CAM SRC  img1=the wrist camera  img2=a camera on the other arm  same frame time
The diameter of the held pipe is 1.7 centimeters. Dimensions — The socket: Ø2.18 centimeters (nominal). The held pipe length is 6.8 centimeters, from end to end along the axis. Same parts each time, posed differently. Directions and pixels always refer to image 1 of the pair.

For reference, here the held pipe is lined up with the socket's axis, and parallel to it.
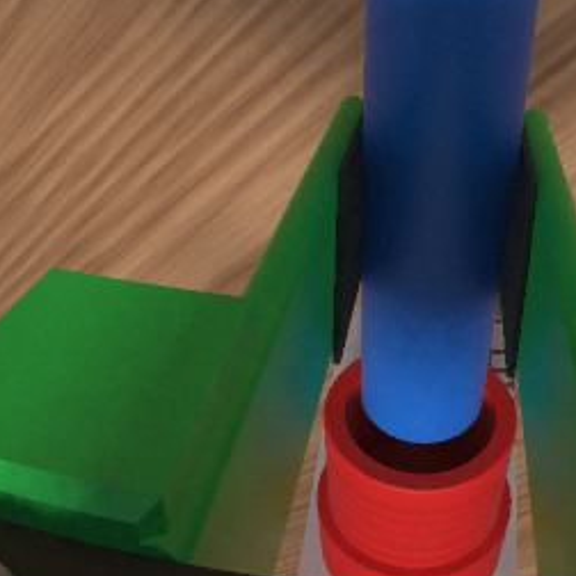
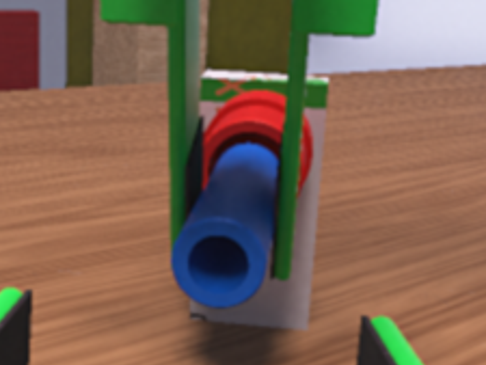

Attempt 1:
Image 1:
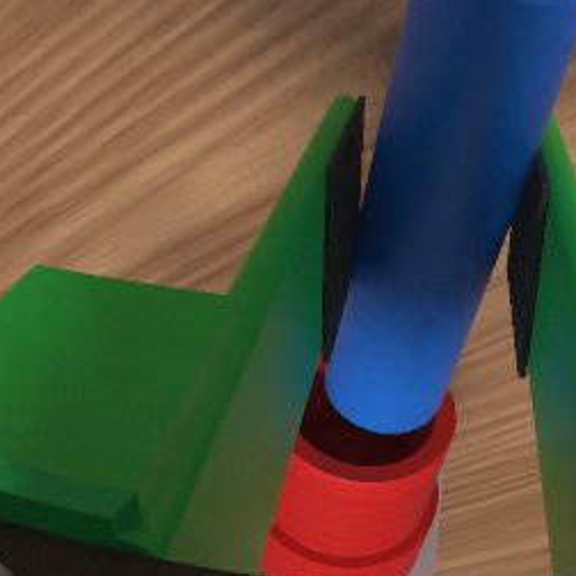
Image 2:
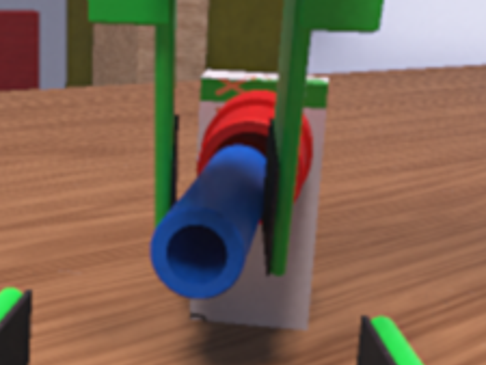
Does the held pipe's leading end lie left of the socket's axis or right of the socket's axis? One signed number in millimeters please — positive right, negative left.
2.2
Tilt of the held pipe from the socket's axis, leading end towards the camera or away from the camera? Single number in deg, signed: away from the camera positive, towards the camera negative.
2
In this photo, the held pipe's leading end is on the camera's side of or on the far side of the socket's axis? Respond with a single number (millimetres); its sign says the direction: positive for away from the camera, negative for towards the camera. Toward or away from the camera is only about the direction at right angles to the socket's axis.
0.7
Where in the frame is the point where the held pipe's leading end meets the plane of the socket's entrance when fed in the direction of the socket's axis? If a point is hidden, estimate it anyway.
(378, 404)

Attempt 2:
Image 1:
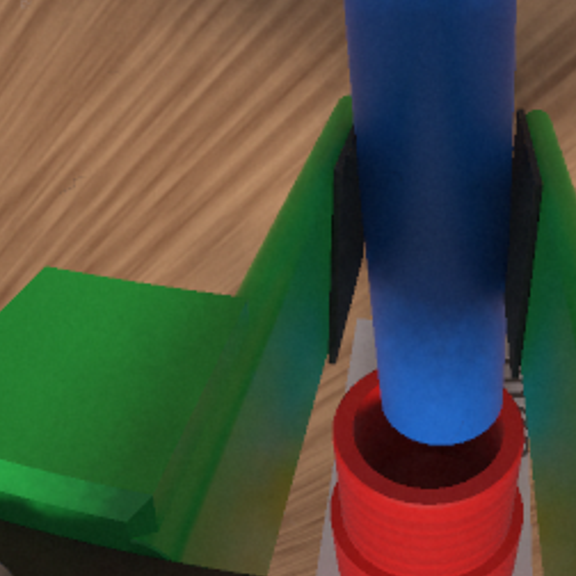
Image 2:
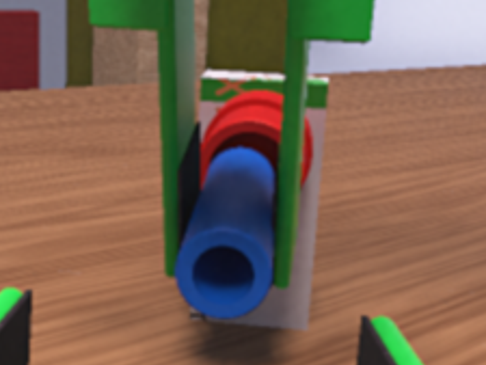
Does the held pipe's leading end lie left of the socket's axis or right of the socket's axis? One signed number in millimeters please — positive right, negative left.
1.8
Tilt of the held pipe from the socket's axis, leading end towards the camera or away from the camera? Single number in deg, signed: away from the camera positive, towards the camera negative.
0
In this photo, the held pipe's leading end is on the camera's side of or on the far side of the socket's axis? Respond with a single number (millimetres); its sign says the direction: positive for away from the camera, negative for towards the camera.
0.7
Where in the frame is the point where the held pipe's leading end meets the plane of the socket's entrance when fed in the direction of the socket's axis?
(441, 423)

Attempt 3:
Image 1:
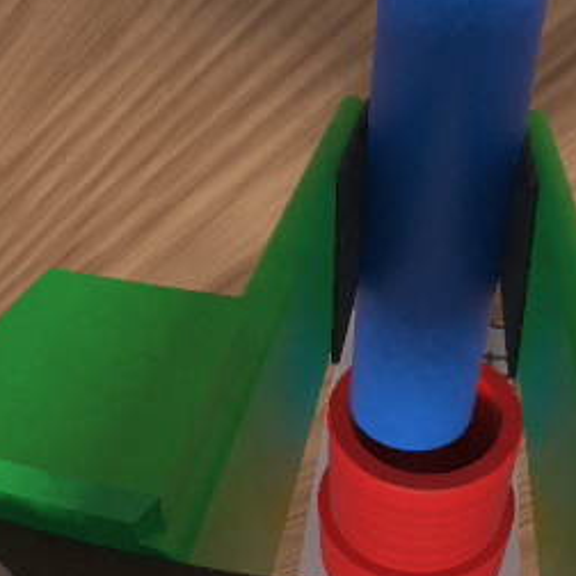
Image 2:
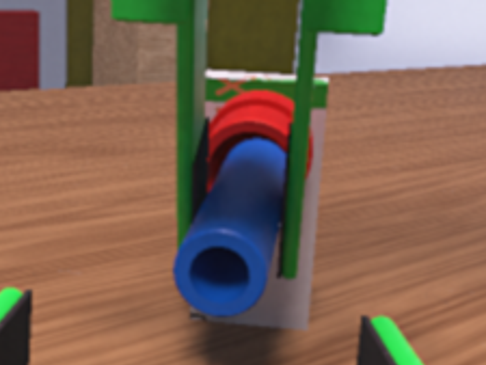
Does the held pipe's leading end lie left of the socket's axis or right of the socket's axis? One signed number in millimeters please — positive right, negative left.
-2.1
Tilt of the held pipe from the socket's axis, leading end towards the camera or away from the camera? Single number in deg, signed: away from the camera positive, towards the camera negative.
-3
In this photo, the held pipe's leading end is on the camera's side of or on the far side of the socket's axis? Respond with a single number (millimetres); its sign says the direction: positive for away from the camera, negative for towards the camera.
-1.3
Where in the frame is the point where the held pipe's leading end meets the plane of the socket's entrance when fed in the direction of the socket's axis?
(410, 417)
